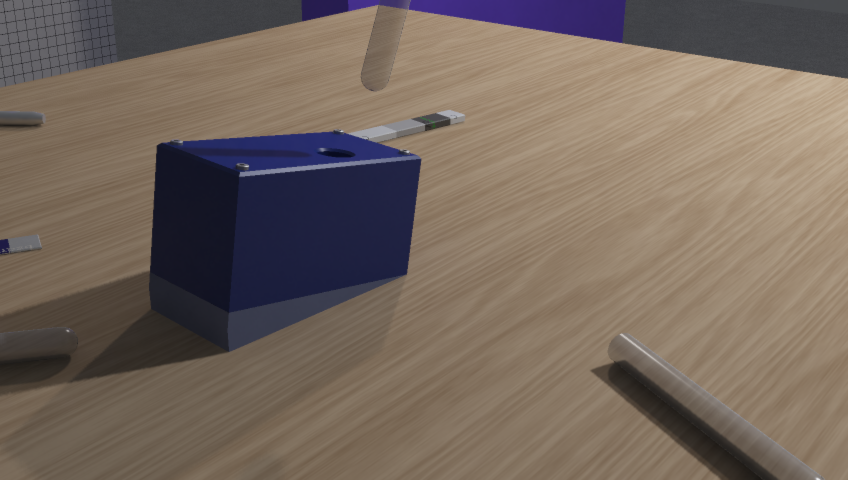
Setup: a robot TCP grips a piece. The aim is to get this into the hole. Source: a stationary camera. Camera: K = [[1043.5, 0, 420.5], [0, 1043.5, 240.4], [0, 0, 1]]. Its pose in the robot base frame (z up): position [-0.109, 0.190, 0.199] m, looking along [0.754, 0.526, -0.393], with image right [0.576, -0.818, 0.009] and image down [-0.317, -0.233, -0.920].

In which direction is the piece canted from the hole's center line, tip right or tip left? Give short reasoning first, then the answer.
Tip at (371, 90)
30 mm back along its center line: (390, 19)
If it were straight, that would be at (379, 16)
The difference has a component of 10.8 px right
At about 2.48 px/mm, that's 10.8 / 2.48 = 4.4 mm
Its tail end leans asin(4.4 / 30) = 8° that way, so its tip points left
Answer: Left
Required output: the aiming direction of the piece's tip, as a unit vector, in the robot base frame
[-0.21, 0.17, -0.96]
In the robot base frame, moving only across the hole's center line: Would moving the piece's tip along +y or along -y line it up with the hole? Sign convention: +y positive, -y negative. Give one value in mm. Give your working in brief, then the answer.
Move right ≈ -12.5 mm, along [0.60, -0.79, -0.12]
Move to the far side ≈ 2.1 mm, along [0.79, 0.61, -0.12]
y: -12.5 × -0.79 + 2.1 × 0.61 = 11.2 mm
Answer: +11.2
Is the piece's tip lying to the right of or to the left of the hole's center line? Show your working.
Tip at (371, 90), hole at (334, 152)
Gap along the axis ≈ 28.2 mm
Pushed straight in, it lands at (364, 157)
Its miss has a component of 29.8 px right
Scale that way ≈ 2.39 px/mm
Offset = 29.8 / 2.39 = 12.5 mm
Answer: Right
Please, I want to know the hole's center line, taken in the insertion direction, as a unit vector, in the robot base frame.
[-0.16, 0.02, -0.99]
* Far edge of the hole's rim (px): (335, 149)
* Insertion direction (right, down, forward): [-0.12, 0.95, 0.28]
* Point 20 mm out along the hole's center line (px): (339, 105)
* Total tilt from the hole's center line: 9°
